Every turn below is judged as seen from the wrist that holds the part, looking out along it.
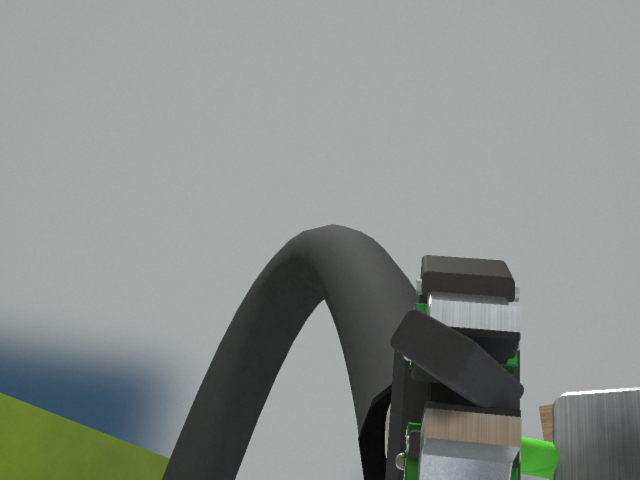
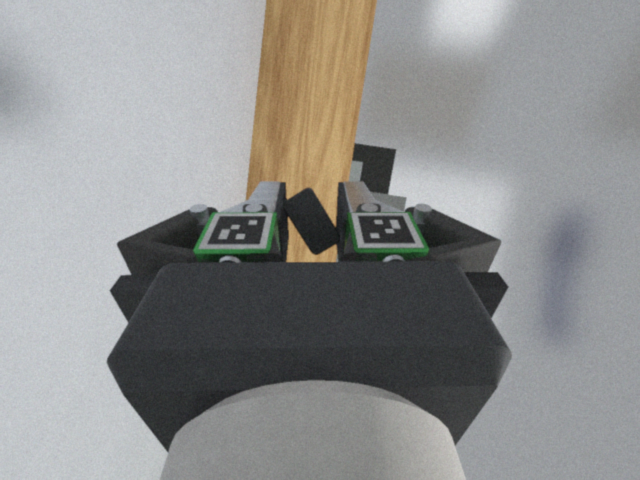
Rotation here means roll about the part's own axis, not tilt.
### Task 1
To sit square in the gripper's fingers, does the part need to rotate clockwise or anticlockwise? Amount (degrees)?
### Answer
32° clockwise
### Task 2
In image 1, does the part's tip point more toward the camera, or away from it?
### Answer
toward
